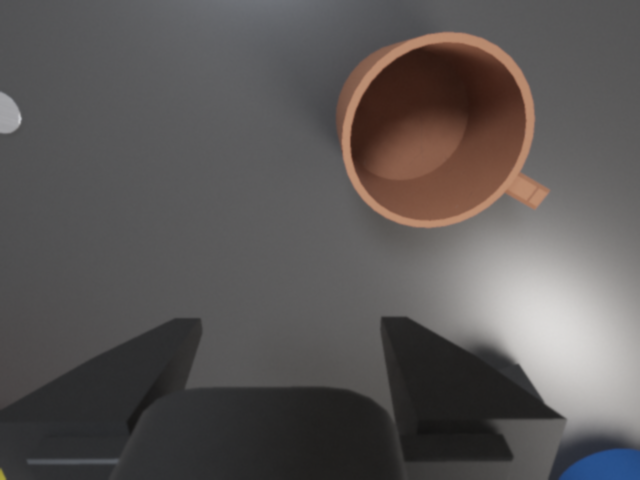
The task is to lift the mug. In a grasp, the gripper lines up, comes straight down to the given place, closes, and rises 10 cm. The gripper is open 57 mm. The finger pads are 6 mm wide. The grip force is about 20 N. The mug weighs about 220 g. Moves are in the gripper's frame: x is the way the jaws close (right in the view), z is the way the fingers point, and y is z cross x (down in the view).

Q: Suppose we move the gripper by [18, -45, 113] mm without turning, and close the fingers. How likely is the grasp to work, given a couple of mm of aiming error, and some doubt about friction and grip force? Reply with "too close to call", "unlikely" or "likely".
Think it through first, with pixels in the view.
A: Open fingertips: [282, 126] and [389, 125]
Their height above the table: 43 mm
Way in: clear.
The fingers overlap it by 36 mm from their tips.
Width at the pads: 4 mm
Once gripped, the pads press on it about 10° from head-on.
Weight: about 220 g
Center of mass: [423, 129], 46 mm horizontally from the middle of where it's gripped
The pads can hold that.
Answer: likely

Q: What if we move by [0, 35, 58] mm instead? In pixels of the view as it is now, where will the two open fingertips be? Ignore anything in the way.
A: [243, 313] and [360, 312]

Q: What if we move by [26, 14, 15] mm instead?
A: [289, 330] and [444, 329]

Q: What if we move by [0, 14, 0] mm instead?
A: [207, 359] and [378, 358]

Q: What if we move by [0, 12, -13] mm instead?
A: [195, 383] and [384, 381]

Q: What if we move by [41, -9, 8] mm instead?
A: [331, 284] and [505, 283]
